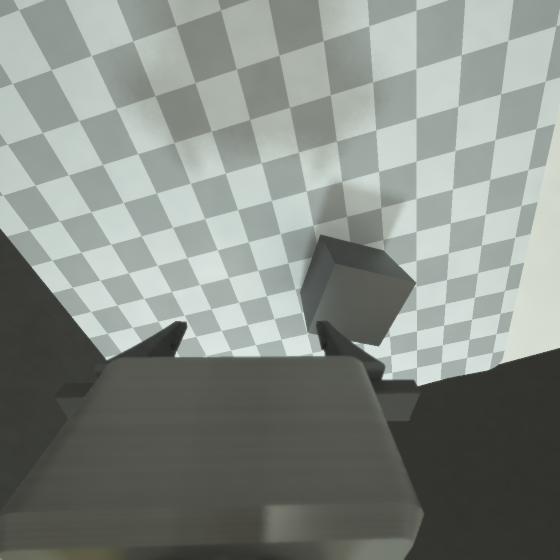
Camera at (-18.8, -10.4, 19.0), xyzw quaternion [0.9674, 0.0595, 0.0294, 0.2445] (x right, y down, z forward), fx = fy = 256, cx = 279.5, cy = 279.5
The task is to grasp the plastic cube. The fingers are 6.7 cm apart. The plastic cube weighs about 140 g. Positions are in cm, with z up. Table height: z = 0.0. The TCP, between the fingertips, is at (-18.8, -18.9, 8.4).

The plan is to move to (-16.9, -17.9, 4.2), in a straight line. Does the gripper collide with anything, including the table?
Yes.

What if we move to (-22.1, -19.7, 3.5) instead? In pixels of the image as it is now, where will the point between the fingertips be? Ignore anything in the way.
(209, 284)

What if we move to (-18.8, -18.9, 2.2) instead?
(257, 270)

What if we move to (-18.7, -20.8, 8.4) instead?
(253, 350)

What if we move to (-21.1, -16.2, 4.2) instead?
(223, 243)
